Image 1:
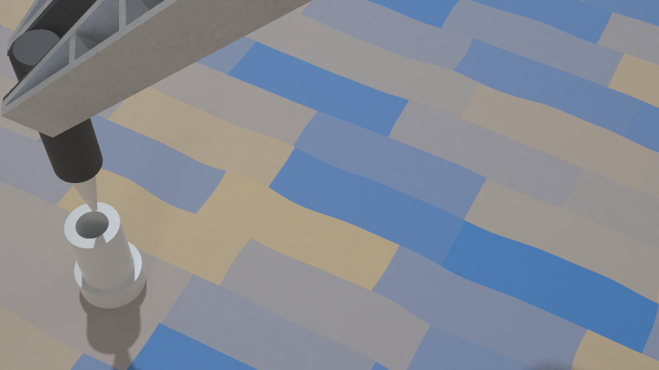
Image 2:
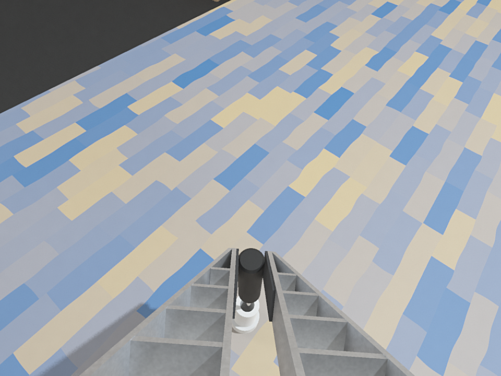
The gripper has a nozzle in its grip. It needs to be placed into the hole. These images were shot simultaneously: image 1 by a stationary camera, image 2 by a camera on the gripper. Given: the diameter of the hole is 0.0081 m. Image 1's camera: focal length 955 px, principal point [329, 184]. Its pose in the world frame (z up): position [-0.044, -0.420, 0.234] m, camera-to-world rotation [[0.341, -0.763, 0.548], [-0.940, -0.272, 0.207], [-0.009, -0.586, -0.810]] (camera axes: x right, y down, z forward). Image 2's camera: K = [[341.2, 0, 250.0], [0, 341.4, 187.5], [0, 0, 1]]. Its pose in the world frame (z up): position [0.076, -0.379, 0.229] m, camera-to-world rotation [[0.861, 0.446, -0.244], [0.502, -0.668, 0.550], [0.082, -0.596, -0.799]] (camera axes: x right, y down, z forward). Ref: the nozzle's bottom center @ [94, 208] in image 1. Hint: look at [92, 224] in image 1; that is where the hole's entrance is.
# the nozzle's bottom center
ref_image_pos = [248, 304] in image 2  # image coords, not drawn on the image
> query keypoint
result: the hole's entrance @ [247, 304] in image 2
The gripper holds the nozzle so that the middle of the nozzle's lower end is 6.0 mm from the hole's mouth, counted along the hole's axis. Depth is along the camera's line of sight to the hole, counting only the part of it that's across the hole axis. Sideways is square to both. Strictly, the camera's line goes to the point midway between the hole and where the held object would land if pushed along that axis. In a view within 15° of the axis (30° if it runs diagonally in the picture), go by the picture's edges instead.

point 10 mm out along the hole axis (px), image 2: [248, 298]
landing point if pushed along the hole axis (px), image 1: [99, 222]
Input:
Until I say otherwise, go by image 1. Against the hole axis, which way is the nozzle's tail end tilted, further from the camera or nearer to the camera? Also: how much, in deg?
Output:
4° nearer
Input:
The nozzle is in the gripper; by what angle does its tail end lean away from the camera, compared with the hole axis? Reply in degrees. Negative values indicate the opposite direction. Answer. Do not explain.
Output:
-4
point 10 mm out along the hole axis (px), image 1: [83, 201]
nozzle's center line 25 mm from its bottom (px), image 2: [249, 288]
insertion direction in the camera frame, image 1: [0.01, 0.59, 0.81]
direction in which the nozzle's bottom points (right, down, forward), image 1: [-0.02, 0.54, 0.84]
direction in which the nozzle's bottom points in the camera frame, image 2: [-0.02, 0.58, 0.81]
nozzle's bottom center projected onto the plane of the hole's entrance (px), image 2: [247, 307]
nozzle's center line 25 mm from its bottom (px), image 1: [73, 149]
